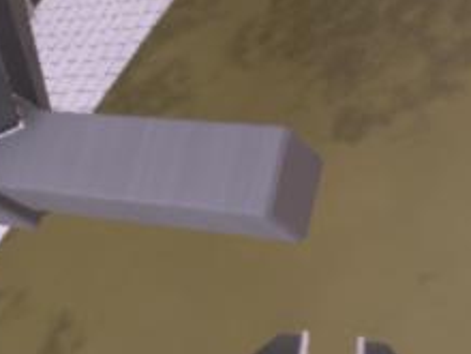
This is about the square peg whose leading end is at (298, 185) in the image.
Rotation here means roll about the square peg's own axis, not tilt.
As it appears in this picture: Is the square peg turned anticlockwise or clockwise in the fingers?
anticlockwise
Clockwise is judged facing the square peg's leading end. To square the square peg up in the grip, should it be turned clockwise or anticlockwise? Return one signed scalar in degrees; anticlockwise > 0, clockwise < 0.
-15
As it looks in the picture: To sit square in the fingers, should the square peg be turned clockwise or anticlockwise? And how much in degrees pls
clockwise, 15°
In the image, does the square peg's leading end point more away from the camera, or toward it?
toward
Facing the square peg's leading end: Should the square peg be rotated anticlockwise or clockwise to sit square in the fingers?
clockwise
